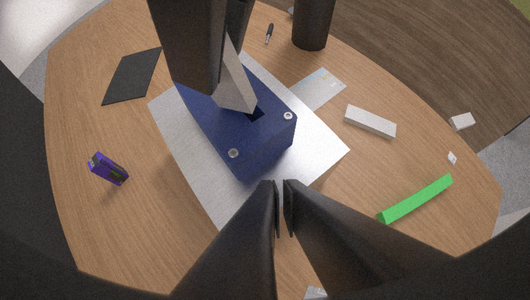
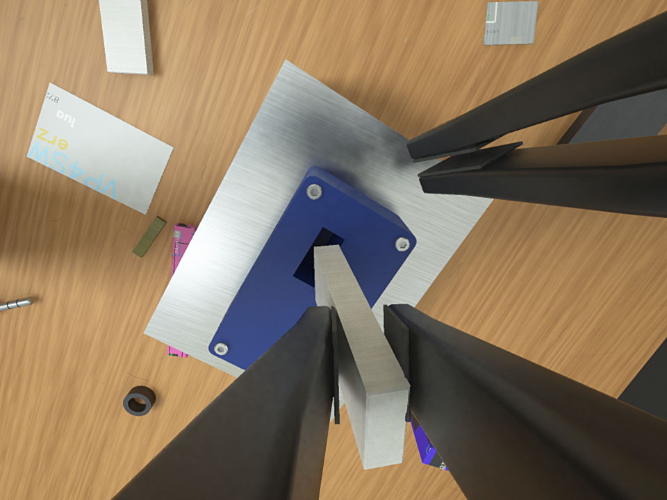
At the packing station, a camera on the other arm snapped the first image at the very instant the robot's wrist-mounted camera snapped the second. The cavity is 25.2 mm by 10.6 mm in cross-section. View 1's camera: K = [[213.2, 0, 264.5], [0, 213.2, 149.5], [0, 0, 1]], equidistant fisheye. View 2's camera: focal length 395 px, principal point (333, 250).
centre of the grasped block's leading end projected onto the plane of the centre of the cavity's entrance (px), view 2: (326, 268)
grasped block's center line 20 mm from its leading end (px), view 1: (227, 87)
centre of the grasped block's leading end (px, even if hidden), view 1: (238, 104)
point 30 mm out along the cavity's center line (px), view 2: (317, 286)
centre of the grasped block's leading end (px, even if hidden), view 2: (326, 272)
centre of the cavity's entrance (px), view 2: (318, 258)
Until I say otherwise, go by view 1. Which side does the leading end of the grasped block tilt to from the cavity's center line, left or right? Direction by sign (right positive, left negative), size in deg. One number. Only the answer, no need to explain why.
11
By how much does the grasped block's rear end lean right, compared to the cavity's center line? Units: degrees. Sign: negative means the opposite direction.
-11
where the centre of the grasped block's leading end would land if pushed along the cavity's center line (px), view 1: (238, 108)
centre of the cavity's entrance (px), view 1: (247, 106)
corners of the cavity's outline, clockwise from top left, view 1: (231, 99), (243, 91), (265, 114), (252, 122)
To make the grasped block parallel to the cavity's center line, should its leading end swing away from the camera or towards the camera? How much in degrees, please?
5 deg towards
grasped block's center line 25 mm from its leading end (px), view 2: (338, 304)
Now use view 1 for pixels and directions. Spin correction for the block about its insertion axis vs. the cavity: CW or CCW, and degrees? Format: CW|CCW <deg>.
CW 32
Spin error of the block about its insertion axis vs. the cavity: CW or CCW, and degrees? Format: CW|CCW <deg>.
CCW 32
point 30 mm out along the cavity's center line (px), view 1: (242, 74)
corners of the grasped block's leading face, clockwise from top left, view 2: (314, 247), (337, 245), (337, 296), (316, 298)
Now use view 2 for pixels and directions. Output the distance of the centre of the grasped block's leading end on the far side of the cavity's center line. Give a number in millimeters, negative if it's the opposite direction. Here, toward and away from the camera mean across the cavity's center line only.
4.7
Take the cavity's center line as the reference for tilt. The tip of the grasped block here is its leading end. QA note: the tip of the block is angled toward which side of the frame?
Left
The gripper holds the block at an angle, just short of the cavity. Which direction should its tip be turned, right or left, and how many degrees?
Right, 10 degrees
